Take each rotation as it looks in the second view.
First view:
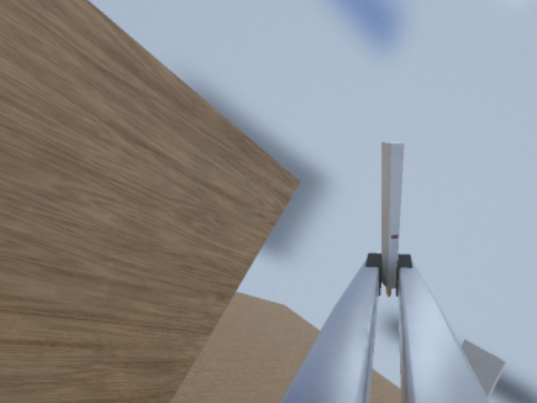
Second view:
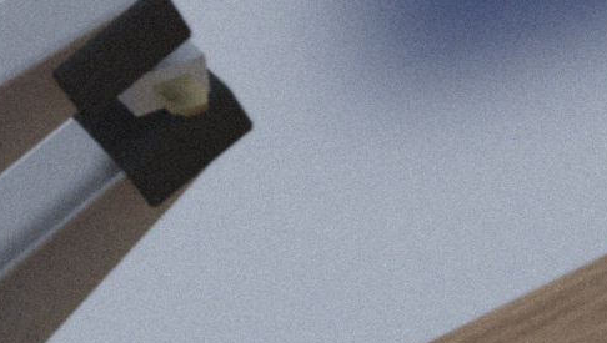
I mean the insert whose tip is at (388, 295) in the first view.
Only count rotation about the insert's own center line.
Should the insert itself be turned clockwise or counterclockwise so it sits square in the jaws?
counterclockwise

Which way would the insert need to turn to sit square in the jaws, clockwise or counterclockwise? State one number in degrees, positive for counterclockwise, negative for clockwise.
23
